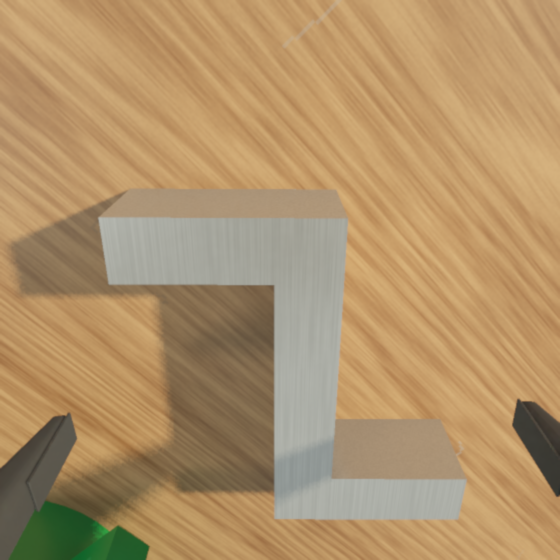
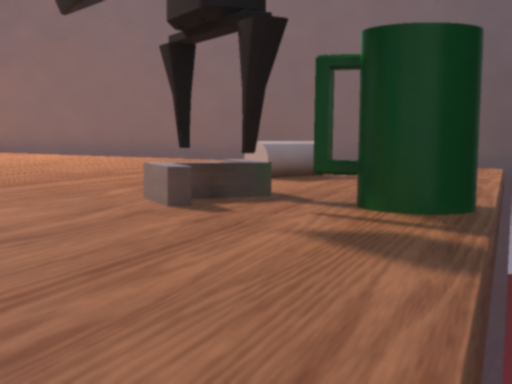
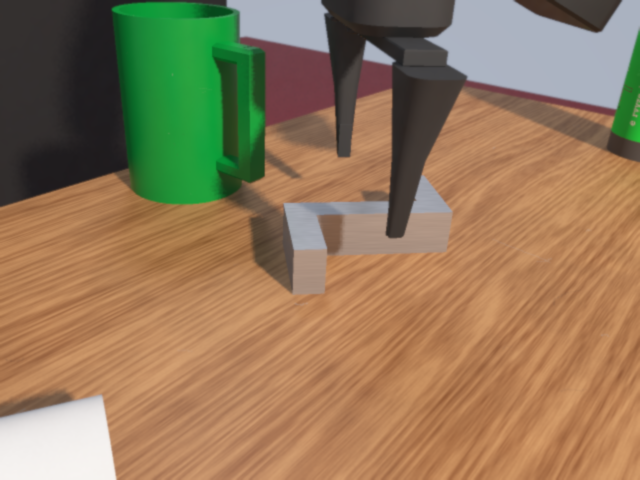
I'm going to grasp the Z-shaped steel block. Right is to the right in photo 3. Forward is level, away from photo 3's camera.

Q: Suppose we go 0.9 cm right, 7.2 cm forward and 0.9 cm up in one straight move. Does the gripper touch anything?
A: No
